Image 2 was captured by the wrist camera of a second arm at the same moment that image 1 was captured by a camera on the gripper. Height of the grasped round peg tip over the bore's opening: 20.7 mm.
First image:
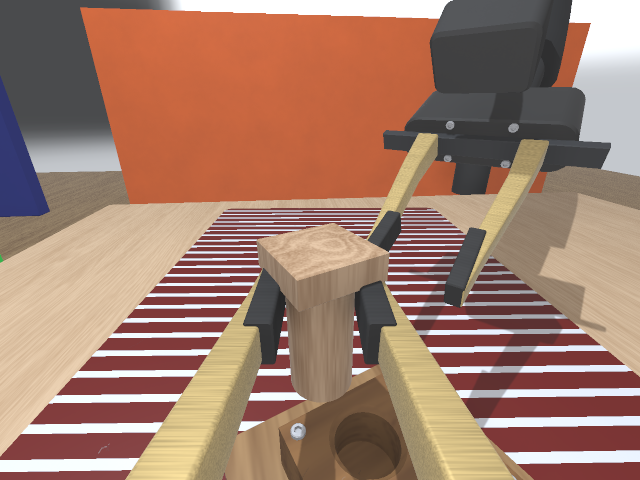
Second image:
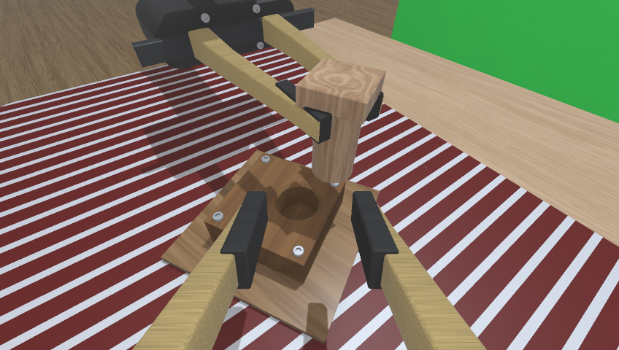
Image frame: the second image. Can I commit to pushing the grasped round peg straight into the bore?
No. Move the grasped round peg 17.9 mm to the left and 4.5 mm toward the viewer. Then guide it straight in.
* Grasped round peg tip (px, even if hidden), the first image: (321, 379)
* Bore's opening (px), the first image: (367, 438)
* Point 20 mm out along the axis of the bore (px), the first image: (371, 399)
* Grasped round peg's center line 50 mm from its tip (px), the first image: (319, 254)
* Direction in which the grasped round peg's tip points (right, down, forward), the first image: [0.01, 0.92, 0.39]
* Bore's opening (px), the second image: (298, 199)
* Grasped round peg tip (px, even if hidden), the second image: (331, 170)
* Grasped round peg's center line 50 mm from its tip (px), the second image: (342, 84)
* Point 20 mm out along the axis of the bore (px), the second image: (297, 176)
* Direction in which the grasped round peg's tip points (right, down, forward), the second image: [-0.03, 0.69, 0.72]
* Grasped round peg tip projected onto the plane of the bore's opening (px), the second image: (328, 195)
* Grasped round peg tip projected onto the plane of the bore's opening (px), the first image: (321, 419)

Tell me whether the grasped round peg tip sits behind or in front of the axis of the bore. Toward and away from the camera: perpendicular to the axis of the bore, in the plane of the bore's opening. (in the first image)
Behind

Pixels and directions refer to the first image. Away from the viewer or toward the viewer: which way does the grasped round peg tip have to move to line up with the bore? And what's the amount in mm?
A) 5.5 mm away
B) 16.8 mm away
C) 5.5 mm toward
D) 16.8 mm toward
C
